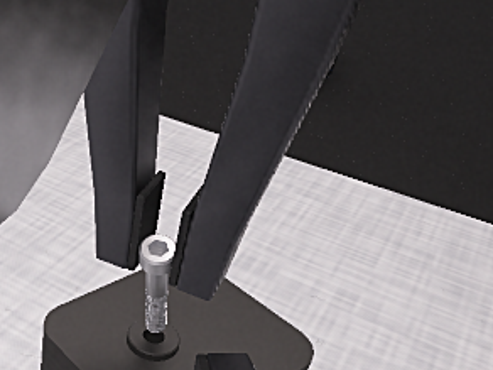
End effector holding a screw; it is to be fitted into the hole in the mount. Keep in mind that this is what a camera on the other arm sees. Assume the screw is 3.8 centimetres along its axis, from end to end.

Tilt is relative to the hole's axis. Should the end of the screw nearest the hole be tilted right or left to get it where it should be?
left
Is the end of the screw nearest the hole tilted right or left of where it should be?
right
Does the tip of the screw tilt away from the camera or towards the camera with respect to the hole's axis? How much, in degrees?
Away, 20 degrees
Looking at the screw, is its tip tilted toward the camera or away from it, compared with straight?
away
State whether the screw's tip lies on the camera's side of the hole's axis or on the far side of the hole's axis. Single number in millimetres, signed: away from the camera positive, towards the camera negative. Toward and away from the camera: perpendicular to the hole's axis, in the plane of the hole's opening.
-0.8
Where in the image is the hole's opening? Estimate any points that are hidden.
(153, 335)
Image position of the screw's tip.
(155, 324)
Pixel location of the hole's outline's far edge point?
(155, 328)
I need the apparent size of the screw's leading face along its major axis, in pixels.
20 px
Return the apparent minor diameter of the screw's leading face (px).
17 px
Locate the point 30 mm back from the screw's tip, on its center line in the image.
(157, 267)
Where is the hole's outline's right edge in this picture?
(164, 338)
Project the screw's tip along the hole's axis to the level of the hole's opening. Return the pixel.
(152, 337)
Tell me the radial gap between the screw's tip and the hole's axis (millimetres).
0.8 mm
